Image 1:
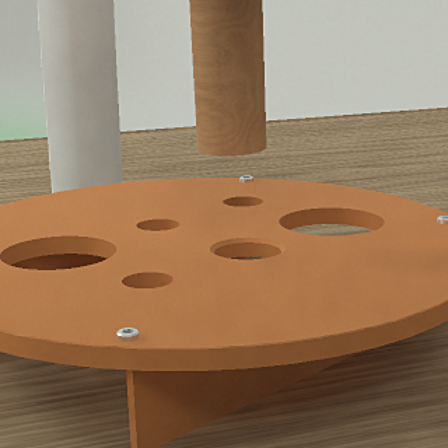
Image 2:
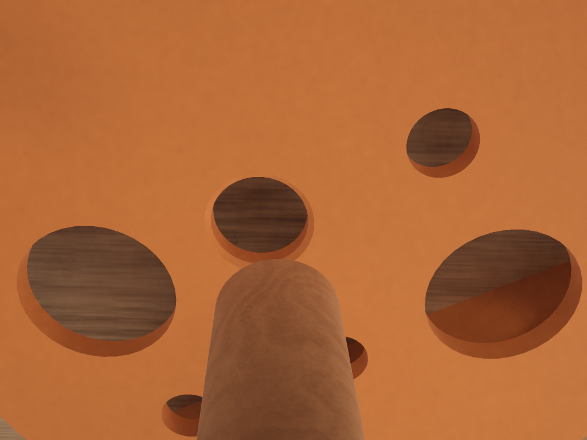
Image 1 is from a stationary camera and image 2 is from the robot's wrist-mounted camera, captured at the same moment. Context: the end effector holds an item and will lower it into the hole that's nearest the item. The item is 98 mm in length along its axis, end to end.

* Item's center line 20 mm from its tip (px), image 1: (229, 92)

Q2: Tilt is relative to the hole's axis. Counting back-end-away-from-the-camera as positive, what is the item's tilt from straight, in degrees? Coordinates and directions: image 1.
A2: -1.9 degrees

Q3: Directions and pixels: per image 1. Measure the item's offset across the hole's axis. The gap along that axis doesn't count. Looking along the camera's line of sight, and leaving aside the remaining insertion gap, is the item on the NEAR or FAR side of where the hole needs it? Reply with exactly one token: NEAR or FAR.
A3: NEAR

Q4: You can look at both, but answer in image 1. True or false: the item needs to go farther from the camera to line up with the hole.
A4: True
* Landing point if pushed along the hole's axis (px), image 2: (280, 224)
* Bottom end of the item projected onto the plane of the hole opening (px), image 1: (234, 249)

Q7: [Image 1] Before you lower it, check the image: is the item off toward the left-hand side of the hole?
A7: Yes

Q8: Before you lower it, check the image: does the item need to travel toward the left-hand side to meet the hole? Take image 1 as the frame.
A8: No
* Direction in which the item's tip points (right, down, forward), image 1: [0.03, 0.92, 0.40]
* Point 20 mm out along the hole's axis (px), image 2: (255, 264)
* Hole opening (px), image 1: (247, 248)
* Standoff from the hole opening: 39 mm
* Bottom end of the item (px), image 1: (232, 147)
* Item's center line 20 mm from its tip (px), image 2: (279, 379)
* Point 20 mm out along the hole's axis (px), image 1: (246, 197)
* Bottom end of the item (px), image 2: (277, 313)

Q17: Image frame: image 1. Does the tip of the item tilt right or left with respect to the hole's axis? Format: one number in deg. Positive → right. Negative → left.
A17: 1.2
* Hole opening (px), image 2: (259, 224)
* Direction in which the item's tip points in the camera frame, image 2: [-0.04, -0.44, 0.90]
